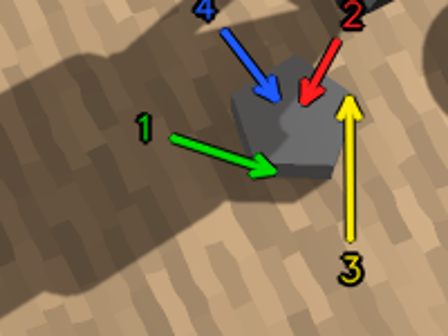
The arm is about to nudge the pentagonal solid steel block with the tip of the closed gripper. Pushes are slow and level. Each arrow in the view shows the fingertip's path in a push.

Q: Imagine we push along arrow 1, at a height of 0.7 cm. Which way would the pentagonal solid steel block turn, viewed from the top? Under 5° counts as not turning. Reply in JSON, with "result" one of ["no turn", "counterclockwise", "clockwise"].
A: {"result": "counterclockwise"}

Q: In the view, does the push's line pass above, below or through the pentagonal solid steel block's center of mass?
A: Below it

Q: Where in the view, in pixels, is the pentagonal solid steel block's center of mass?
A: (293, 121)

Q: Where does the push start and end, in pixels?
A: From (173, 138) to (272, 171)
